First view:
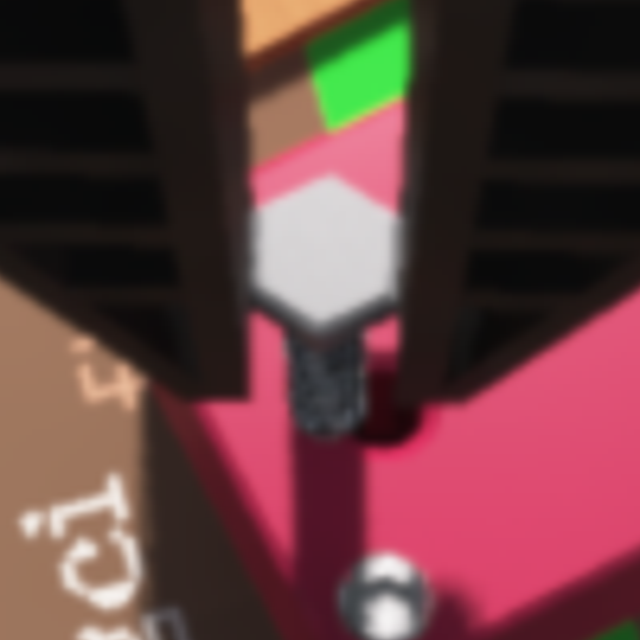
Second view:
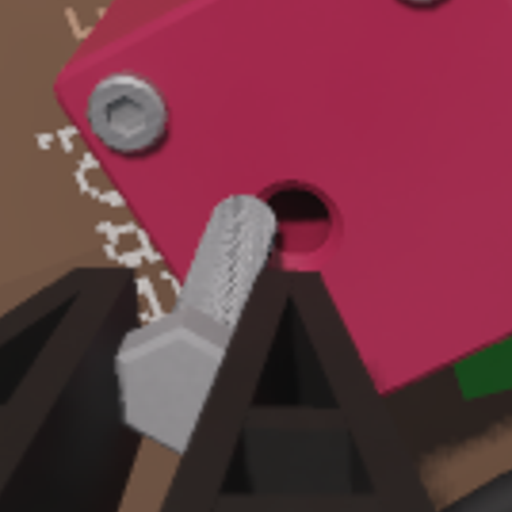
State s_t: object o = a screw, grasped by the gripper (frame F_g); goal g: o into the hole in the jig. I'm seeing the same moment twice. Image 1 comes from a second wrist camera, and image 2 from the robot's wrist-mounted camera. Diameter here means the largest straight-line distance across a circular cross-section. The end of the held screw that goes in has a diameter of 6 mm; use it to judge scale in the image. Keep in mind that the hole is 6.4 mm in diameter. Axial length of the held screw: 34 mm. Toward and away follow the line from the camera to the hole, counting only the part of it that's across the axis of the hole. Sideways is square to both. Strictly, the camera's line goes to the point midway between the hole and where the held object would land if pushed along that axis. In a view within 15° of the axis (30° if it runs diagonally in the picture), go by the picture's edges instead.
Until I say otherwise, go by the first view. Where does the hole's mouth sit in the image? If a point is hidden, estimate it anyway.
(384, 404)
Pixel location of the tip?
(325, 401)
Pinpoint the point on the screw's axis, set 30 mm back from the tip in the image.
(325, 274)
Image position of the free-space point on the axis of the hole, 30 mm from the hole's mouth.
(393, 278)
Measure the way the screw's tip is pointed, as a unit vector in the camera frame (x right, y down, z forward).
[-0.02, 0.30, 0.95]
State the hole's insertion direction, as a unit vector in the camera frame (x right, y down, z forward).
[-0.02, 0.30, 0.95]
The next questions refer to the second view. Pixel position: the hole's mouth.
(294, 226)
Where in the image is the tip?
(244, 224)
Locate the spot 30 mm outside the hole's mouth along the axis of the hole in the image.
(249, 372)
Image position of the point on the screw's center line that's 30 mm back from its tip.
(190, 370)
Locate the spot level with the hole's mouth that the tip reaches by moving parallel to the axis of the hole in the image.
(244, 224)
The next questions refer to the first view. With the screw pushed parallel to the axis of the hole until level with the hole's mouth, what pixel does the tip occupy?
(325, 401)
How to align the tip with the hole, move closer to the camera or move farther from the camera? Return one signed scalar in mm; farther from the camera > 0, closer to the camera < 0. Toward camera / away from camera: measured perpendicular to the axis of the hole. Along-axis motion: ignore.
-0.1
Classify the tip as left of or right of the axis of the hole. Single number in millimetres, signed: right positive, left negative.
-4.4
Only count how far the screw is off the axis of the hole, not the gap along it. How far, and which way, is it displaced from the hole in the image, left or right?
4.4 mm left
